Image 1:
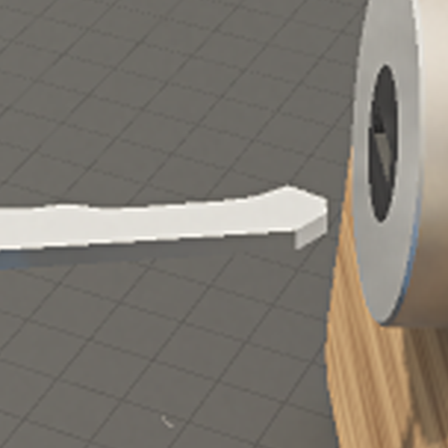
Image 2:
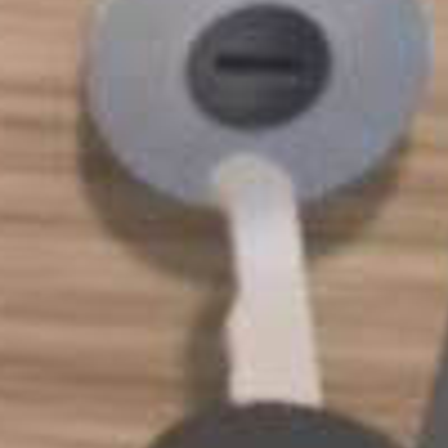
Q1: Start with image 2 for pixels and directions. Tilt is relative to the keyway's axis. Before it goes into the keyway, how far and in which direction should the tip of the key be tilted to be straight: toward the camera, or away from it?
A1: 5° away from the camera
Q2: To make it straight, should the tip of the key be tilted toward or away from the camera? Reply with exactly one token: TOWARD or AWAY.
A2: AWAY
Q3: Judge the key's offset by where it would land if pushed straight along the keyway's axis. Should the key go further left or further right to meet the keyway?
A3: right
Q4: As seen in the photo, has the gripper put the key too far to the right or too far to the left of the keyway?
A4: It has put it too far to the left.
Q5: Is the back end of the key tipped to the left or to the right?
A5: left
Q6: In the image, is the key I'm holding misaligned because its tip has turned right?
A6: Yes
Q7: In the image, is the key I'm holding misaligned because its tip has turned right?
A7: Yes
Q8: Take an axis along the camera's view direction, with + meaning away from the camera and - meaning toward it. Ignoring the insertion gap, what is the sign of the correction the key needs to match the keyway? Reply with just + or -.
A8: -
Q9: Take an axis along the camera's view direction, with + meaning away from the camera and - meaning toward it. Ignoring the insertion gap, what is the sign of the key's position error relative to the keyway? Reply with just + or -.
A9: +
